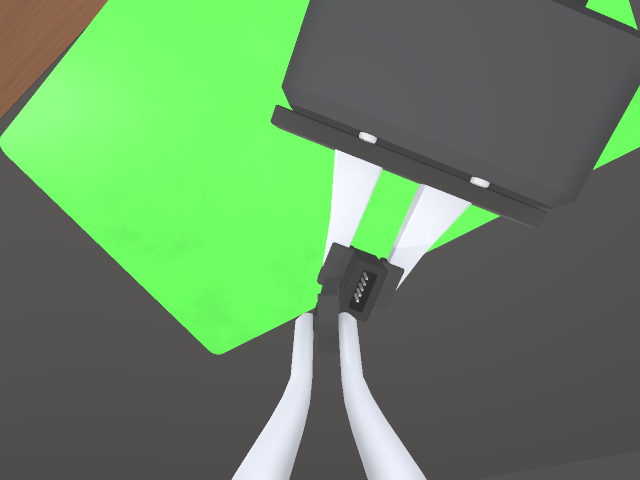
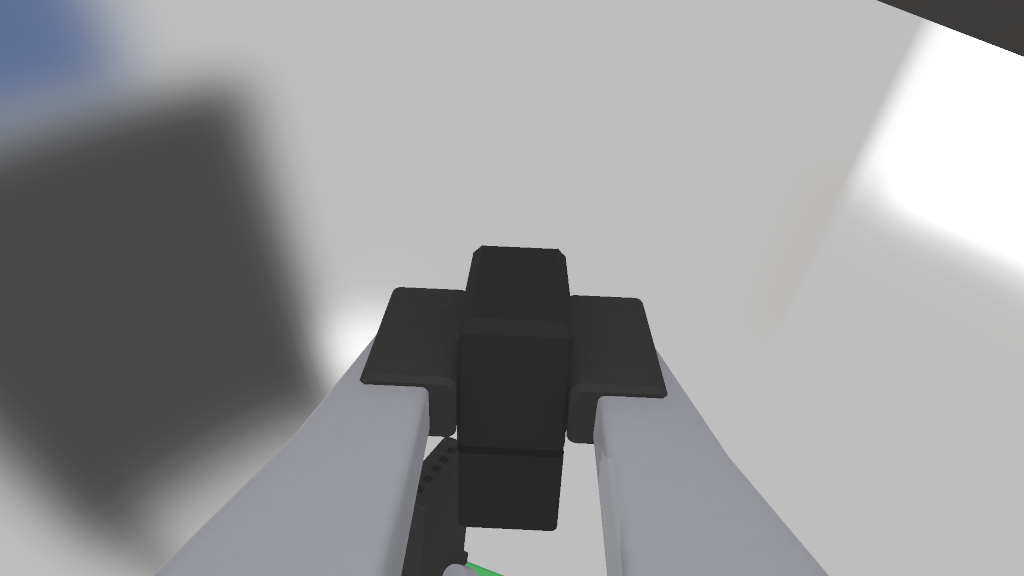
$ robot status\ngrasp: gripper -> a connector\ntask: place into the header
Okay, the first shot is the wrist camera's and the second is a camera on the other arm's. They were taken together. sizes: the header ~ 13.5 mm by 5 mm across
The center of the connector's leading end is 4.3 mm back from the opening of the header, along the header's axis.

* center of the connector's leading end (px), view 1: (331, 298)
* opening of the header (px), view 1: (362, 291)
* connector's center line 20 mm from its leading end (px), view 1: (328, 321)
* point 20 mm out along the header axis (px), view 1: (371, 314)
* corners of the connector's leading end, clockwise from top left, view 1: (324, 277), (339, 277), (339, 318), (324, 318)
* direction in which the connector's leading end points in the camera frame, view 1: [0.08, -0.12, 0.99]
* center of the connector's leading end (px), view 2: (436, 468)
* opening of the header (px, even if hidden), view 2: (509, 468)
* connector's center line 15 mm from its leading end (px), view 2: (429, 555)
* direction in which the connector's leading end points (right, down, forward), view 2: [0.11, -0.89, -0.44]
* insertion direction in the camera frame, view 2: [0.04, -0.90, -0.44]
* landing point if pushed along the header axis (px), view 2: (436, 440)
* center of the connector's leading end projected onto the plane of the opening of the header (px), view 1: (331, 293)

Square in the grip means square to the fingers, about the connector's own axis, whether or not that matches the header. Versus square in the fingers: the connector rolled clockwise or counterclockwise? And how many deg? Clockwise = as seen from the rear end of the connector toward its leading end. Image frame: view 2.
0 degrees

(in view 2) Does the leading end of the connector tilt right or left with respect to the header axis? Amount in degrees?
right, 4 degrees

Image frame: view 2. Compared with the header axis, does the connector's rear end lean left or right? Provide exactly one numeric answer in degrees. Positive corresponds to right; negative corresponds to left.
-4

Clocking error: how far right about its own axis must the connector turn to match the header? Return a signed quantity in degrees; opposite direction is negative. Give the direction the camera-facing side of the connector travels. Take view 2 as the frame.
22

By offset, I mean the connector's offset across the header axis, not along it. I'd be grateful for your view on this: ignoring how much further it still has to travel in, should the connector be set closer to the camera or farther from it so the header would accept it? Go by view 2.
closer

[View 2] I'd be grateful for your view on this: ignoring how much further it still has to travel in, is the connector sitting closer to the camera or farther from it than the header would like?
farther
